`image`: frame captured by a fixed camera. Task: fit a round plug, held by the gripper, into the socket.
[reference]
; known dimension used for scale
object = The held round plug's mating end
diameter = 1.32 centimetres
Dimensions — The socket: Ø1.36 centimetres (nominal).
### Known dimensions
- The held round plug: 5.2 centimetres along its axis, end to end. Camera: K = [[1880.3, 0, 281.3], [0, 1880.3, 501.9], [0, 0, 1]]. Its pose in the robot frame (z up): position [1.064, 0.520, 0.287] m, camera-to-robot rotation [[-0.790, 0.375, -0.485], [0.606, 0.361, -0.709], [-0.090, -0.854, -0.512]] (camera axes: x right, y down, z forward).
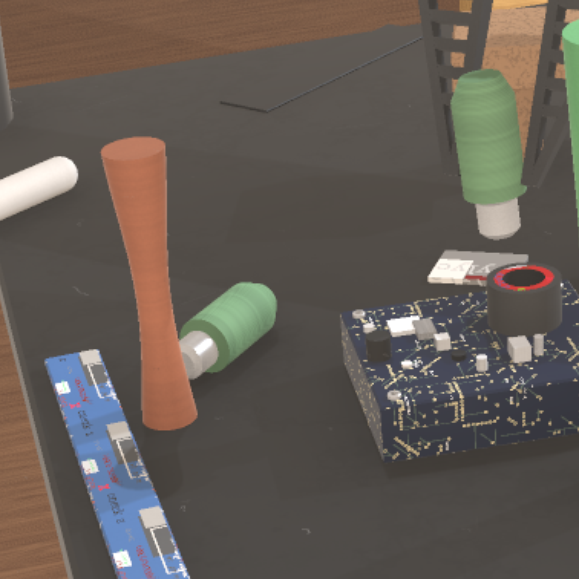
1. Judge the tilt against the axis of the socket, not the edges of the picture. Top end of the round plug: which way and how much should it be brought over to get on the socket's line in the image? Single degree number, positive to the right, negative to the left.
5.3°
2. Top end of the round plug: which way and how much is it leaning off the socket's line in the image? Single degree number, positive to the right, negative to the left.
-5.3°
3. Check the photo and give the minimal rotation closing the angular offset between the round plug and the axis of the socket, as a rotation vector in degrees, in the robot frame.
[-5, -2, 0]
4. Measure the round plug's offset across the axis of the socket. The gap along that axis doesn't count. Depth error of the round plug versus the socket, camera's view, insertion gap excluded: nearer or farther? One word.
farther
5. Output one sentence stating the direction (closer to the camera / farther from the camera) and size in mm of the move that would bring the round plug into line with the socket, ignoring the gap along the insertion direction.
Move it 7 mm closer to the camera.
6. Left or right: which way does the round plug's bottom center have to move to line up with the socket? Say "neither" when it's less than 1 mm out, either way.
Right
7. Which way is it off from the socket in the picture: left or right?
Left
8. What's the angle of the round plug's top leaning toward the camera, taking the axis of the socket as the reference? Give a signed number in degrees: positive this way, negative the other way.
-2.2
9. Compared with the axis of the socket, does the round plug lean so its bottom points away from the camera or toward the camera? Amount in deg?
Toward, 2.2°
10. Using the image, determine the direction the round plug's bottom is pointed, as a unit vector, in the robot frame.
[-0.04, 0.09, -1.00]
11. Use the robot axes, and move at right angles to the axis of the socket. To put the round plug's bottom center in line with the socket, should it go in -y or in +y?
+y
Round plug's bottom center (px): [500, 233]
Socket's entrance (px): [523, 277]
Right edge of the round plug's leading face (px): [515, 231]
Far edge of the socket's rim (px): [523, 268]
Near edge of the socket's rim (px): [524, 286]
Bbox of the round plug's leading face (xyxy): [486, 228, 514, 239]
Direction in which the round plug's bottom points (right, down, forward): [0.18, 0.87, 0.47]
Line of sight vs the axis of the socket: 65.4°
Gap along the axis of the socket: 12 mm
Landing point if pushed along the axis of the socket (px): [501, 269]
